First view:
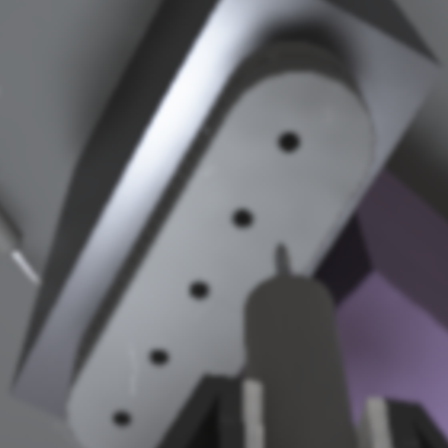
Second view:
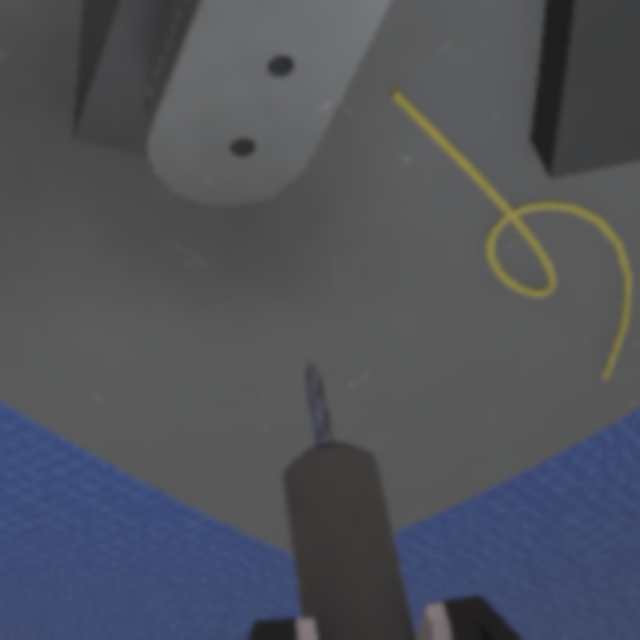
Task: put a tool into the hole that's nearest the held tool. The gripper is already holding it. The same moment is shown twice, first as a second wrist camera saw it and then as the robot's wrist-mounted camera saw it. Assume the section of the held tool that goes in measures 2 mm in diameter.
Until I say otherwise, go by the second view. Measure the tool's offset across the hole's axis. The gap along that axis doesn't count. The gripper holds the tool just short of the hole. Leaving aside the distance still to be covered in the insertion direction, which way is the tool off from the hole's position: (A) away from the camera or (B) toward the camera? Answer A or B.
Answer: A
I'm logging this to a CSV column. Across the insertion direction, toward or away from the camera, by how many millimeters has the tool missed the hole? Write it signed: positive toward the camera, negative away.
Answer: -1.6
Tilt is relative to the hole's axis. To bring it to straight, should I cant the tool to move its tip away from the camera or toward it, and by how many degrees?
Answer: Tip toward the camera, 2.4°
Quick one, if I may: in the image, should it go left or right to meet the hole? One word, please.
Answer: left
